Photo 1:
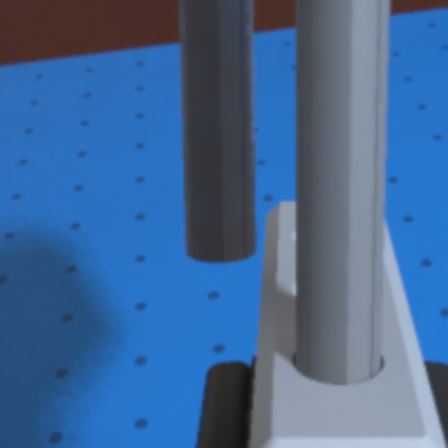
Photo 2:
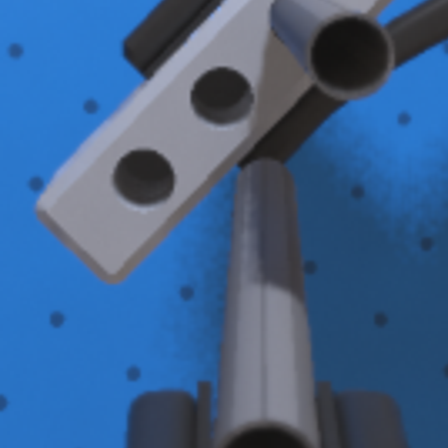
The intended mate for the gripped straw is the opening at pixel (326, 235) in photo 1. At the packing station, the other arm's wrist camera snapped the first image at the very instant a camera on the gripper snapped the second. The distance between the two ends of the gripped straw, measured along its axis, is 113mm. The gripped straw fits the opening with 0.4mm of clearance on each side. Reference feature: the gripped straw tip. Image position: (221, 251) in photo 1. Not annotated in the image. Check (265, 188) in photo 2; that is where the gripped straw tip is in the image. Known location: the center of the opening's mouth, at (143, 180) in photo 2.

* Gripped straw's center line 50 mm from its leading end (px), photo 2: (265, 273)
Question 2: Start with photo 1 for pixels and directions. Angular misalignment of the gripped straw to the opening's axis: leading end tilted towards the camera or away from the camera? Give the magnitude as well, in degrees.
Towards, 3.9°
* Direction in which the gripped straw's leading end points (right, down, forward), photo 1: [0.01, 0.99, 0.16]
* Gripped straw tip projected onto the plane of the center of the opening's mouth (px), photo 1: (221, 271)
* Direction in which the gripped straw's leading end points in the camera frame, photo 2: [0.04, -0.07, 1.00]
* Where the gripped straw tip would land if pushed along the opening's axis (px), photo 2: (264, 185)
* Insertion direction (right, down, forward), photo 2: [0.00, -0.02, 1.00]
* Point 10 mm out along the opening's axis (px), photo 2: (141, 190)
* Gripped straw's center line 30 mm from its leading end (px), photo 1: (216, 43)
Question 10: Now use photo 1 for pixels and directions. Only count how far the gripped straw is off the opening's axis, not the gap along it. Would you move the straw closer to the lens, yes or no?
No
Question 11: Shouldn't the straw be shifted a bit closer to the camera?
No
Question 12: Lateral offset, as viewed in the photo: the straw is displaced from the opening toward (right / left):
Left
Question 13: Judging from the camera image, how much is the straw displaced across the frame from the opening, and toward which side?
15.9 mm toward the left
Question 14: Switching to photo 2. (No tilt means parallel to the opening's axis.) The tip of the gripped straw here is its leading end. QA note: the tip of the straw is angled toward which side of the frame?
Right
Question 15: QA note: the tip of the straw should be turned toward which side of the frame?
Left
